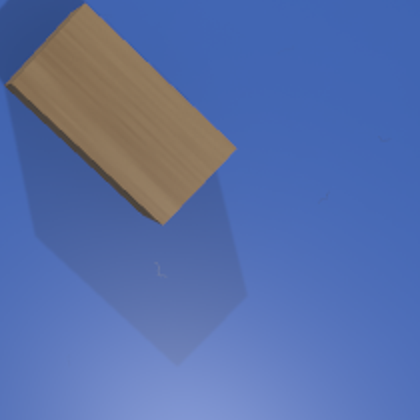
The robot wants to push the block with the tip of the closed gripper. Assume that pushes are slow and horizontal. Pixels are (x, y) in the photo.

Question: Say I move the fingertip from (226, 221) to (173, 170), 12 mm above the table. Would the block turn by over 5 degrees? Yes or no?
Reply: No
